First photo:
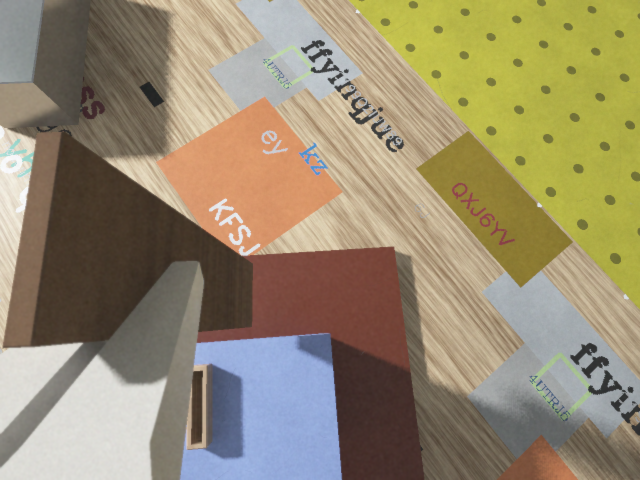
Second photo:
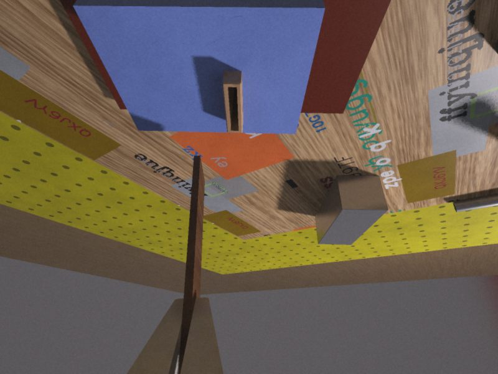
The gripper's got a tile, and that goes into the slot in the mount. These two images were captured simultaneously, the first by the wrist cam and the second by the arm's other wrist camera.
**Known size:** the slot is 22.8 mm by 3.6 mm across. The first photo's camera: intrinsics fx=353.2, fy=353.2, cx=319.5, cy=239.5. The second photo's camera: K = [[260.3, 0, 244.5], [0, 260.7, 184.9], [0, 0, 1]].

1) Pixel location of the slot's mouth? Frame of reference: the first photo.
[197, 406]

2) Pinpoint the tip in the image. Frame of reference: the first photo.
[248, 294]

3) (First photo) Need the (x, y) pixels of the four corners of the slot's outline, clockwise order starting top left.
[192, 371], [202, 370], [202, 443], [190, 444]

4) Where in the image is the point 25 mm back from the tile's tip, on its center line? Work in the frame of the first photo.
[228, 288]

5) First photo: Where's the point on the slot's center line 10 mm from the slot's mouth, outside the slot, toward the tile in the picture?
[187, 413]

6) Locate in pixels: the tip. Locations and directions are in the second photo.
[199, 169]

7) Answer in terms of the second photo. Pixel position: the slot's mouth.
[233, 111]

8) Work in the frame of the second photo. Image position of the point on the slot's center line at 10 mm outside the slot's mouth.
[231, 129]

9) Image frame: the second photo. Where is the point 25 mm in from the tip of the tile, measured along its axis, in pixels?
[197, 213]

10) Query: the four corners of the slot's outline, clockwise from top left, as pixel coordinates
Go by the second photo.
[226, 87], [236, 87], [238, 130], [230, 130]

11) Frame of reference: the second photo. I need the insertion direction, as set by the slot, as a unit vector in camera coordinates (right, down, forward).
[0.04, -0.86, 0.51]

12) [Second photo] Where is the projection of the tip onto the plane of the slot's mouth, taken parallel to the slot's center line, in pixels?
[200, 162]

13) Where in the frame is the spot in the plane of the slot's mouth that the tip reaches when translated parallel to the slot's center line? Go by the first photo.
[250, 296]

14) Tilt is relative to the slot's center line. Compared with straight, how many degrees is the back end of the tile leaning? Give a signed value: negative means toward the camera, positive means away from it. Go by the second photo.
-2.6°

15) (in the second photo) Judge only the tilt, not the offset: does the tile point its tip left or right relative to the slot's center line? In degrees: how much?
4.4 degrees left

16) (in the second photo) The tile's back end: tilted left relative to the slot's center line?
No

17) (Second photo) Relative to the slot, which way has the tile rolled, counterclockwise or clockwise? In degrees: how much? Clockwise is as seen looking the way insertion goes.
2.5 degrees clockwise

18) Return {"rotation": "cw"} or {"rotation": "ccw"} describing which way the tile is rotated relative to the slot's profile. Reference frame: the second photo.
{"rotation": "cw"}

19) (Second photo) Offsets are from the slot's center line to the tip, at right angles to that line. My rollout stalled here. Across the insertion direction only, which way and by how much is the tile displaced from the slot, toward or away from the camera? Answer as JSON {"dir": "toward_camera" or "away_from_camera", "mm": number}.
{"dir": "away_from_camera", "mm": 38.7}

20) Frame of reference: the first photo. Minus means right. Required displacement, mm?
15.9 mm

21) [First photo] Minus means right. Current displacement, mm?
-15.9 mm
